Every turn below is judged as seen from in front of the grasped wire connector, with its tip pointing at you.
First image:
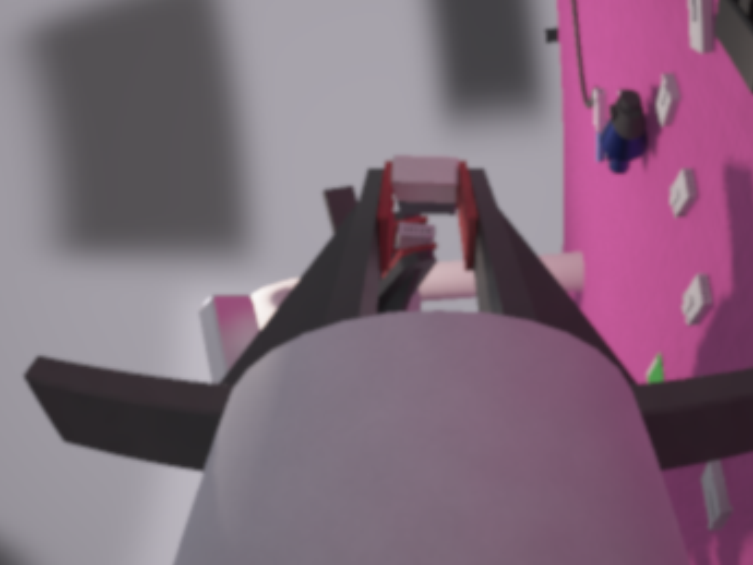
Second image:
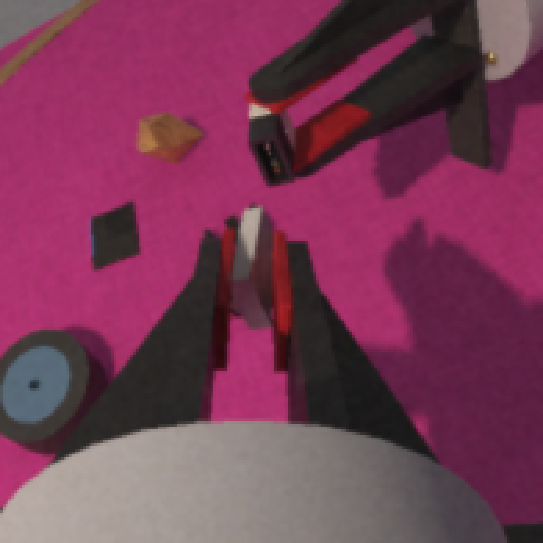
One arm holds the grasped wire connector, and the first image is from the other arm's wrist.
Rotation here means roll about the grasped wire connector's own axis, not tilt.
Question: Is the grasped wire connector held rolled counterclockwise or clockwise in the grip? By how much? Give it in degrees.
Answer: Clockwise, 21 degrees
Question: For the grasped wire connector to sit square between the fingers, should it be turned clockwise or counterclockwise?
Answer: Counterclockwise
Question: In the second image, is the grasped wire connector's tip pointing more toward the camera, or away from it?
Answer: Away
